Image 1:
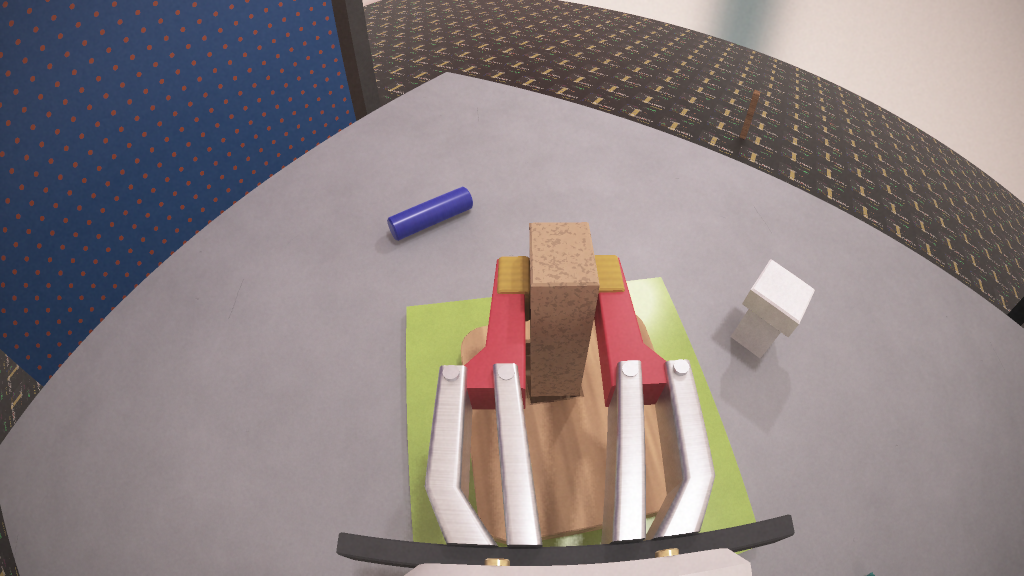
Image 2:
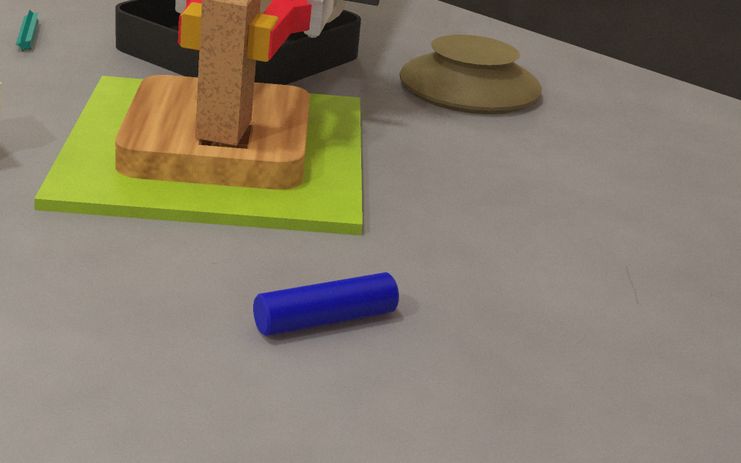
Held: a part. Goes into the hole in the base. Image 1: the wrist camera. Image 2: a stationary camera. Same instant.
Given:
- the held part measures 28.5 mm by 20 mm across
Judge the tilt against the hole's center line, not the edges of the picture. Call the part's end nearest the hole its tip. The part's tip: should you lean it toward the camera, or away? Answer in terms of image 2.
toward

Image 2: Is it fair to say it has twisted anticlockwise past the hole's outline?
No

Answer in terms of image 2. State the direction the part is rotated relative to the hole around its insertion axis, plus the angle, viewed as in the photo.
clockwise, 9°

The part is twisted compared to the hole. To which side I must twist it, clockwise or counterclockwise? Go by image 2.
Counterclockwise

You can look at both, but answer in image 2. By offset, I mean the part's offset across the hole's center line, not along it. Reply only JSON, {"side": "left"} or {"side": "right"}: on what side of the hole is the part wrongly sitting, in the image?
{"side": "left"}

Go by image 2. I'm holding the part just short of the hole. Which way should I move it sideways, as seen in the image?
Right.
